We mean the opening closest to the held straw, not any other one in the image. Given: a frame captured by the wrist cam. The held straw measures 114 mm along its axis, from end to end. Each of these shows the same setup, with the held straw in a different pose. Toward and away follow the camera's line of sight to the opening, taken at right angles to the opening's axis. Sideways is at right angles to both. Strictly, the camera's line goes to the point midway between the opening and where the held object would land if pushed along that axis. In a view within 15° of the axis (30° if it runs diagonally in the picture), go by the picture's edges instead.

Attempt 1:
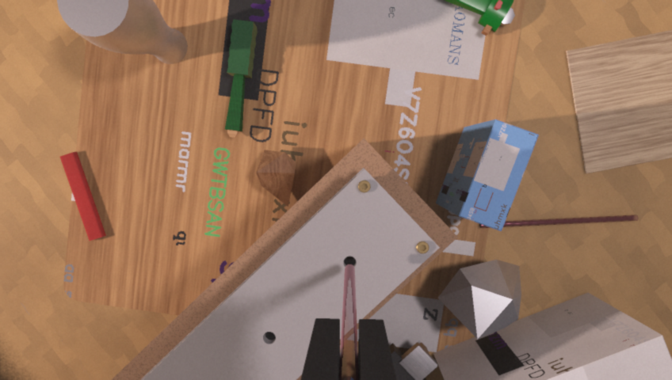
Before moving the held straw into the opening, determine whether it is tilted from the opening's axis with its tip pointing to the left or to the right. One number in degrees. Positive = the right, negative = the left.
0.0
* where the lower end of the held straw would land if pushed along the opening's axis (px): (349, 262)

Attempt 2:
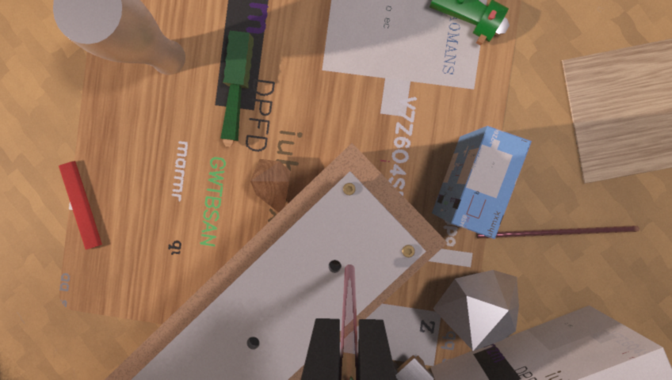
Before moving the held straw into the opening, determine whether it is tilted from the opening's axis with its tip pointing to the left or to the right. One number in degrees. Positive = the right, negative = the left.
-1.3
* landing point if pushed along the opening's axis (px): (350, 265)

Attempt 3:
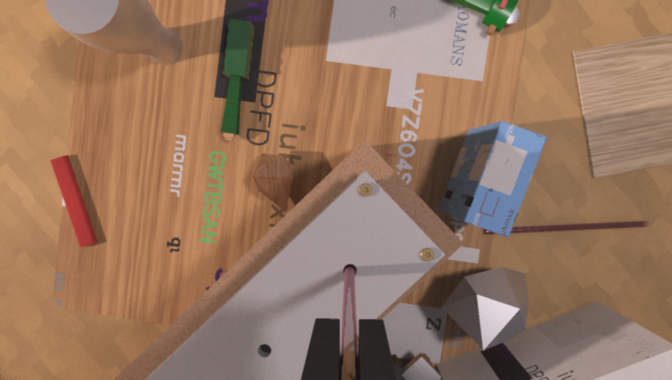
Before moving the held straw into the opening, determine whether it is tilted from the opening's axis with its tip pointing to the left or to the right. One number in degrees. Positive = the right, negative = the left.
-0.1
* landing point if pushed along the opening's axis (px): (349, 271)

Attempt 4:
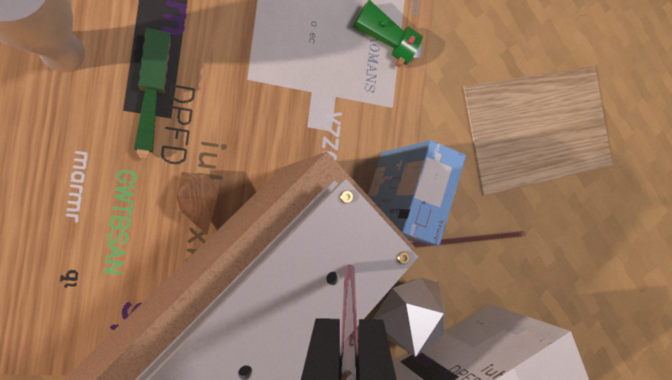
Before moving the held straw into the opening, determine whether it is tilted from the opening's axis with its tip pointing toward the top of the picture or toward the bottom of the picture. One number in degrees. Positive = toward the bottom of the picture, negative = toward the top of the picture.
-13.1
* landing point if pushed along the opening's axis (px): (348, 268)

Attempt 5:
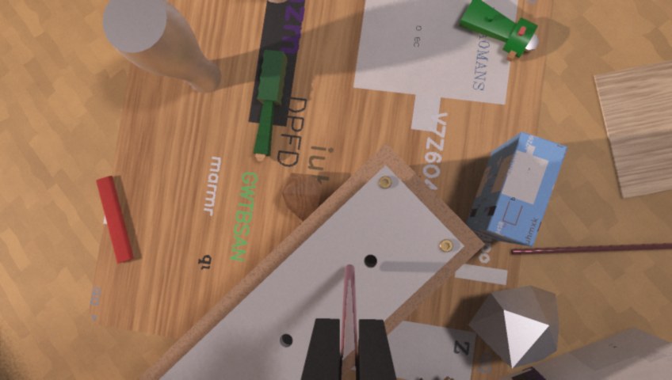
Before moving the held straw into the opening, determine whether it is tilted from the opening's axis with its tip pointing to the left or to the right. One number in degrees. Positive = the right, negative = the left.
-3.9
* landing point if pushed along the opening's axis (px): (350, 267)

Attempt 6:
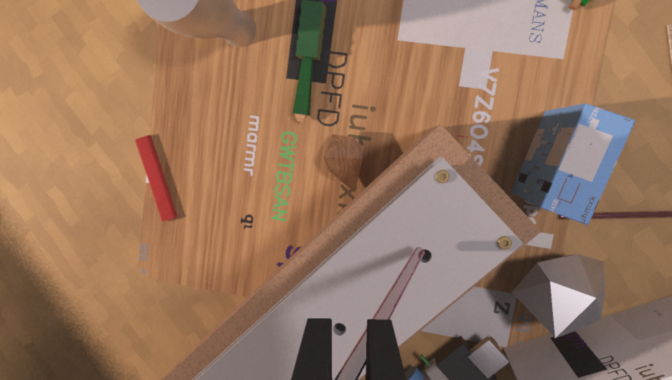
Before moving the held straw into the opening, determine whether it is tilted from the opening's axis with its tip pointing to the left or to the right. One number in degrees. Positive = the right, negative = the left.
10.2
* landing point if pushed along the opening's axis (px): (418, 247)

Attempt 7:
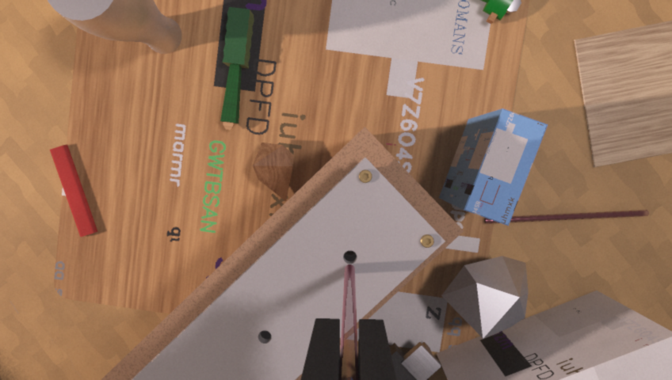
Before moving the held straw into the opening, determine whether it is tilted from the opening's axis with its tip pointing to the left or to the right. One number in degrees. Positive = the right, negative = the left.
0.0
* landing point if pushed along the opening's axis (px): (349, 268)

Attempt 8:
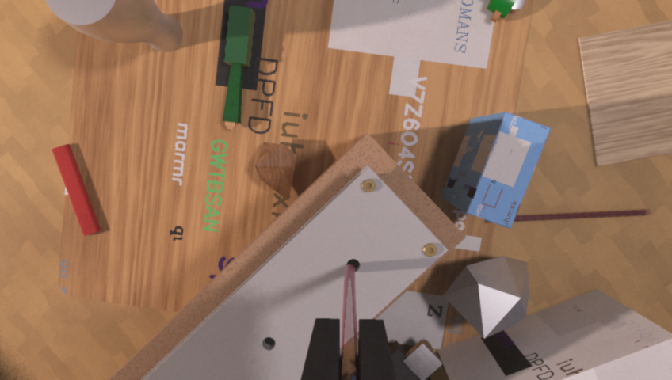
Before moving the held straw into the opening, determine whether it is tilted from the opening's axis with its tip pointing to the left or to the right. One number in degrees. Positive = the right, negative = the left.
-0.1
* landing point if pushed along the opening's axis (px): (349, 268)
